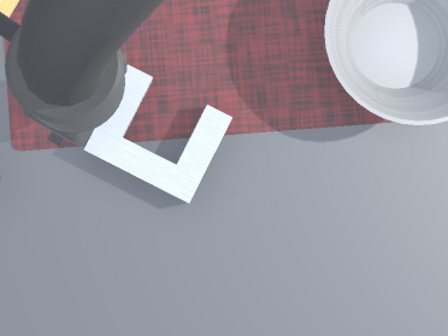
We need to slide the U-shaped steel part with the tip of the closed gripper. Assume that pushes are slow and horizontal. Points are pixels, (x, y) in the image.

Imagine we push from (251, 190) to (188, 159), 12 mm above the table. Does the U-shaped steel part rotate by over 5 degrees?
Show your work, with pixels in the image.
In the image, it goes mostly left.
The center of mass is at (154, 141).
The push's line passes through the center of mass.
Pushing left, through the center of mass, slides it with almost no turn.
Answer: No
